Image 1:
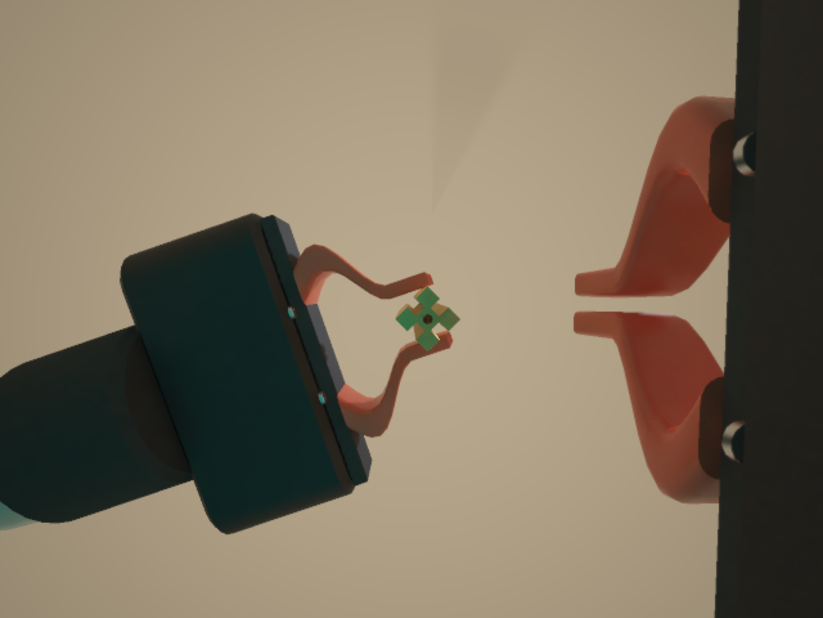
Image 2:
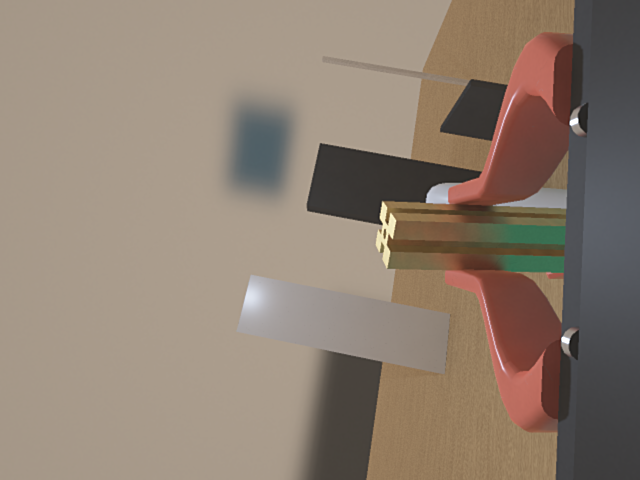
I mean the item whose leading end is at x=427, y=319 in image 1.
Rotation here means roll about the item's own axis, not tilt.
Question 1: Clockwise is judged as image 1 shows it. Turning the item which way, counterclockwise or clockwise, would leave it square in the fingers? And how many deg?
26 degrees clockwise
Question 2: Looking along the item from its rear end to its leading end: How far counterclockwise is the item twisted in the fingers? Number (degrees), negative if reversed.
-26
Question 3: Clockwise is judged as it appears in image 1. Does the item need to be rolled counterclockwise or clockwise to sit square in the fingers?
clockwise
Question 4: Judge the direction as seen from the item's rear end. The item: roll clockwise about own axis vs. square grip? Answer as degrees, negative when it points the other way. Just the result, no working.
+26
